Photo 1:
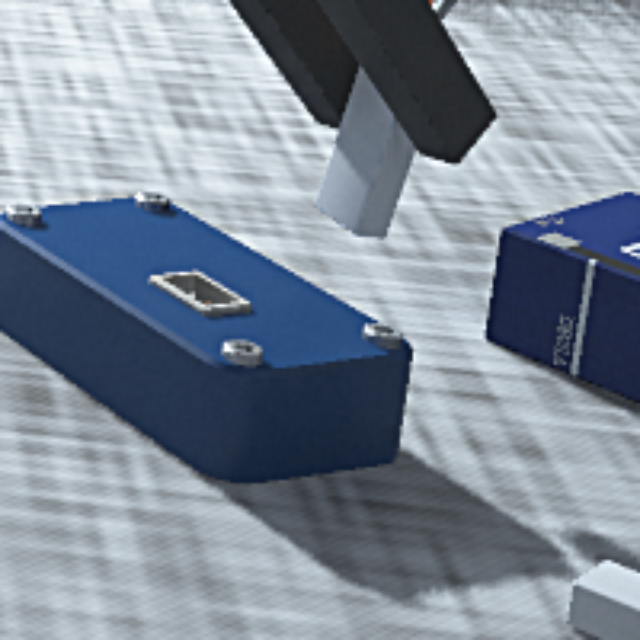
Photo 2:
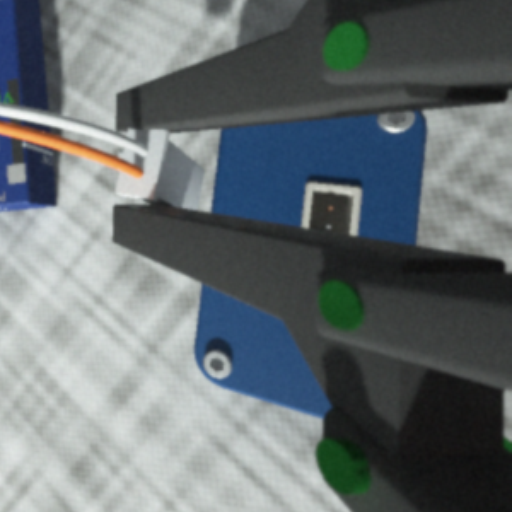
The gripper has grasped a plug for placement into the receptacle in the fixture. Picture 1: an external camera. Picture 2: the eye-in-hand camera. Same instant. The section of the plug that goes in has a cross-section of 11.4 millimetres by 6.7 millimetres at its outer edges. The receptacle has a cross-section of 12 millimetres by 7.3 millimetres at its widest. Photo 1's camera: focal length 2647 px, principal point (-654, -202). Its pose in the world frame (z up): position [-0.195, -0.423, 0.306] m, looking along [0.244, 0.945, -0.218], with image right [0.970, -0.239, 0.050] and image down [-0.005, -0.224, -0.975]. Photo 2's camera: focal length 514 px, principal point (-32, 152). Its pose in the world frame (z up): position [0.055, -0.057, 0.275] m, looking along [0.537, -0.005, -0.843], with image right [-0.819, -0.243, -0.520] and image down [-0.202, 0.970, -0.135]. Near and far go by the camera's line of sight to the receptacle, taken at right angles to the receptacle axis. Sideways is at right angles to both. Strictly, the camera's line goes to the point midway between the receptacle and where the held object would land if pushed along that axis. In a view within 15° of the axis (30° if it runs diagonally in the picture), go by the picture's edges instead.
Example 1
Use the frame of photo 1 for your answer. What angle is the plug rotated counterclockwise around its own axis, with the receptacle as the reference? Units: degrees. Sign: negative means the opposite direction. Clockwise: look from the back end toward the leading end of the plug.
-2

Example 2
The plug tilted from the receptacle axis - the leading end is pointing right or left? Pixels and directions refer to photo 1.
Left

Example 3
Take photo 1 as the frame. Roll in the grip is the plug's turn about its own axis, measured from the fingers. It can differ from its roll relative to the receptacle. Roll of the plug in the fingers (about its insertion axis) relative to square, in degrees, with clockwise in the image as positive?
6°

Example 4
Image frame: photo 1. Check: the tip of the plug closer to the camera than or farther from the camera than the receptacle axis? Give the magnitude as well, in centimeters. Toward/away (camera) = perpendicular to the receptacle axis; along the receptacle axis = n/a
1.76 cm farther

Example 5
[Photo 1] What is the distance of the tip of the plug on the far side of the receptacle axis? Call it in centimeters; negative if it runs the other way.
1.76

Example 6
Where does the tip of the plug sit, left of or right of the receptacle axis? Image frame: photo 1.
Right

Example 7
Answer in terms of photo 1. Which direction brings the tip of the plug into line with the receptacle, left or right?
Left

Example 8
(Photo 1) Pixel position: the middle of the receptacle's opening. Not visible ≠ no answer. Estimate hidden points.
(200, 289)

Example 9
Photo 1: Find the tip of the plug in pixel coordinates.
(349, 222)

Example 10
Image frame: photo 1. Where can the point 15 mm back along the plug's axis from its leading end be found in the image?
(376, 140)

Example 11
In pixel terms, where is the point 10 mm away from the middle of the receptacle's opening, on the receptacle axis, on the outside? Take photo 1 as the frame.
(208, 232)

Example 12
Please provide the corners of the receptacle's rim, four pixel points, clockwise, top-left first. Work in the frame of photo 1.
(159, 277), (195, 273), (242, 301), (205, 306)

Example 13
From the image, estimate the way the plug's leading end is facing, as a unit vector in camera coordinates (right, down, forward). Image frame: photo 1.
[-0.20, 0.94, 0.26]

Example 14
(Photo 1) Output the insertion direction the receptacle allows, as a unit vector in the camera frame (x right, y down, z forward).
[-0.05, 0.97, 0.22]

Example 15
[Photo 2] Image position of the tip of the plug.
(185, 191)

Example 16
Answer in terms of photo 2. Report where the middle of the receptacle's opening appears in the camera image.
(330, 217)

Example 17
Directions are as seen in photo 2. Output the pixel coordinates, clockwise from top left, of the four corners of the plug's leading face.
(175, 165), (205, 169), (196, 218), (166, 213)

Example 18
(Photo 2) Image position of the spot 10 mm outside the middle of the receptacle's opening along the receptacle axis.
(334, 215)

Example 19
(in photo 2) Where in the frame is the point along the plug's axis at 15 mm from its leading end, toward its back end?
(164, 177)

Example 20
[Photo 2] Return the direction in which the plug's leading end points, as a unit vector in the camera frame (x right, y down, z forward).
[0.61, 0.24, 0.76]

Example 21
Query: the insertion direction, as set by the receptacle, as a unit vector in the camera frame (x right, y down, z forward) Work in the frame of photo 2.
[0.52, 0.14, 0.84]

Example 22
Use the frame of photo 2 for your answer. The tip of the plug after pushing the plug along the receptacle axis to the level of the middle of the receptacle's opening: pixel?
(192, 194)

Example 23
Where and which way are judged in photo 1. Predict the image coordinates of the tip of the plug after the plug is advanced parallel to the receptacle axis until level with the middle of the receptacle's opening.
(341, 276)
